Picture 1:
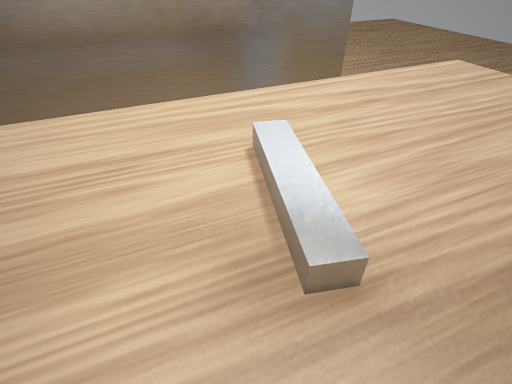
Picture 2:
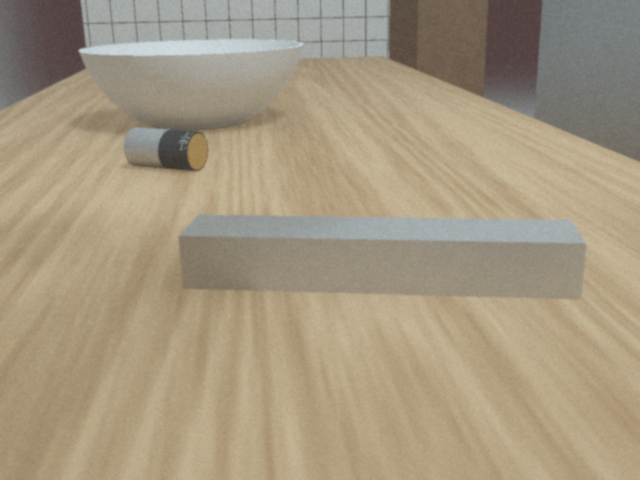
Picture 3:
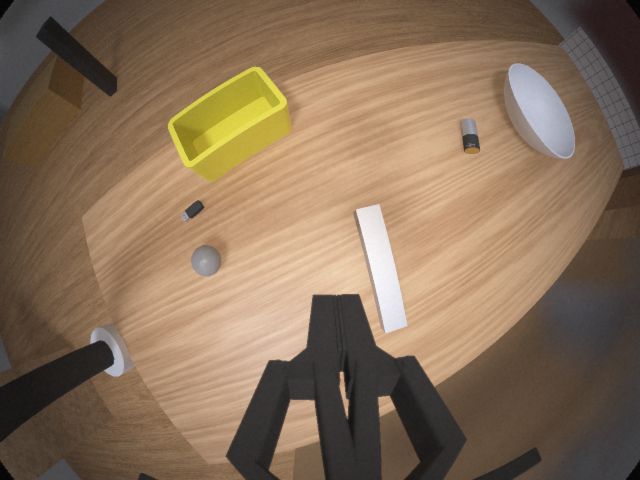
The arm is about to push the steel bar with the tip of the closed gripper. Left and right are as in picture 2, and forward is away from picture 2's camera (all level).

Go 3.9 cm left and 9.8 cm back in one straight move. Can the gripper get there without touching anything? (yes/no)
yes
